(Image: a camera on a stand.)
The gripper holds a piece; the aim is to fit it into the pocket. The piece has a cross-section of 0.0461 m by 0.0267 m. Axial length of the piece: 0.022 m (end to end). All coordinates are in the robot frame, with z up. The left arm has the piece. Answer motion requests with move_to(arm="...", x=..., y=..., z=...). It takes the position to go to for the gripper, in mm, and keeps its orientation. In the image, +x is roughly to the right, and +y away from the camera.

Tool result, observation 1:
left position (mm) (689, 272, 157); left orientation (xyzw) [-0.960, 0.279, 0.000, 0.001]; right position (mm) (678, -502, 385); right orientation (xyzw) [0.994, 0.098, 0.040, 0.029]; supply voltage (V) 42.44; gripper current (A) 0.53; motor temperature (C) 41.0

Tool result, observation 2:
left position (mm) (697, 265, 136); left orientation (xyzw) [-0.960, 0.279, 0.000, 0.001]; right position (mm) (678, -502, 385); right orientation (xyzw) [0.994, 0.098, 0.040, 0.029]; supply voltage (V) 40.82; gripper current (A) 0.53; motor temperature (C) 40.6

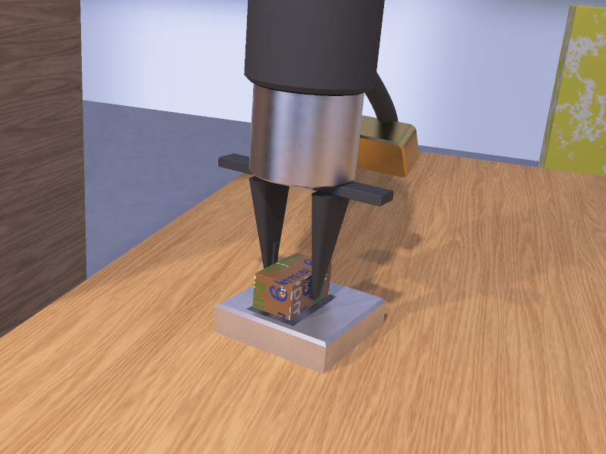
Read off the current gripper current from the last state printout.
0.53 A
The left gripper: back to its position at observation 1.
move_to(arm="left", x=689, y=272, z=157)
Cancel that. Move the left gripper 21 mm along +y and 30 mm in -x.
move_to(arm="left", x=667, y=286, z=136)
